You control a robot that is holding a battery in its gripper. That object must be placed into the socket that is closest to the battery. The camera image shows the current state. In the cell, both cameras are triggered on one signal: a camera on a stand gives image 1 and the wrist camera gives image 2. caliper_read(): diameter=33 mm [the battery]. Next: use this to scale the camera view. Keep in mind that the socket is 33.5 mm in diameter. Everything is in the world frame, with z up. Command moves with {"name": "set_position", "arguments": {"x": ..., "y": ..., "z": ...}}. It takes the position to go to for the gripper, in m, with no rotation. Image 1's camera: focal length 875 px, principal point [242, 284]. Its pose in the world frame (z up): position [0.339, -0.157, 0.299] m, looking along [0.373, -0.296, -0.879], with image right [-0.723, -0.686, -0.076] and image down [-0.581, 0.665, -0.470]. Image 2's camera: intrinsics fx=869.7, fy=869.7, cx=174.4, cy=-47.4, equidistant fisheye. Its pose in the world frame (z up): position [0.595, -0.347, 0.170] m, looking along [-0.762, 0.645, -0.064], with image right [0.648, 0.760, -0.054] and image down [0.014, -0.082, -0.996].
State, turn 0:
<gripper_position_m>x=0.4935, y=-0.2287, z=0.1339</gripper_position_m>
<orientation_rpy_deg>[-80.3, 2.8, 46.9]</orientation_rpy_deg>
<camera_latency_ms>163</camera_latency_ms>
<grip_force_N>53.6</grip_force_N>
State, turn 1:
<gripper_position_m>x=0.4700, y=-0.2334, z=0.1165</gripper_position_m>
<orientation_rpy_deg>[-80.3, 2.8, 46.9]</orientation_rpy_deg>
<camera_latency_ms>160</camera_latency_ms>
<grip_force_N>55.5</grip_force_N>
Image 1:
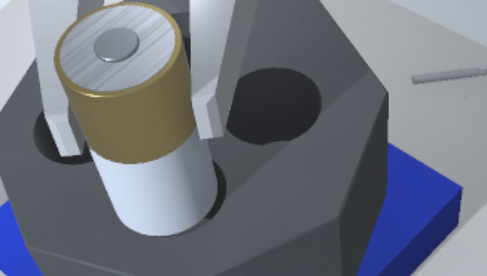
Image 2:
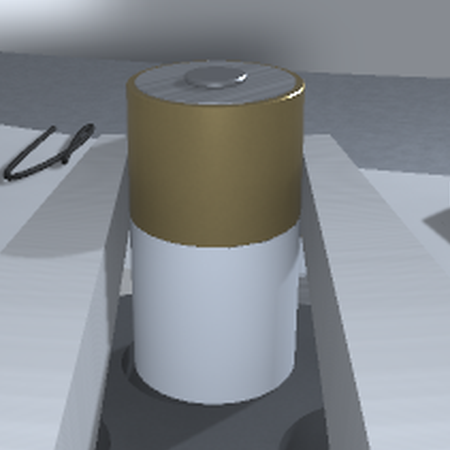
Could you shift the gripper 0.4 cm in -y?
{"name": "set_position", "arguments": {"x": 0.4700, "y": -0.2374, "z": 0.1165}}
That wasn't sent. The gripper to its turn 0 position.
{"name": "set_position", "arguments": {"x": 0.4935, "y": -0.2287, "z": 0.1339}}
